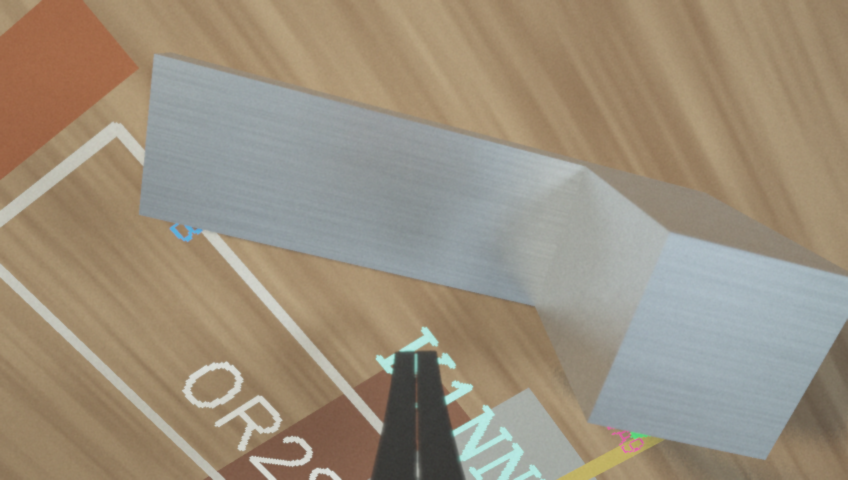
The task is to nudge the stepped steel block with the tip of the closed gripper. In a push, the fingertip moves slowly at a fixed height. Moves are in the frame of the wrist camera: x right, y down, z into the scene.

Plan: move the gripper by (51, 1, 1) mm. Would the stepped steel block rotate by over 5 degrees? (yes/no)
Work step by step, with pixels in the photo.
The push goes from (415, 360) to (639, 361).
In the photo, it goes mostly right.
The center of mass is at (556, 253). Projected to the push's height, it's at (582, 292).
The push's line passes below the center of mass.
Pushing right, below the center of mass, turns it counterclockwise.
Answer: yes
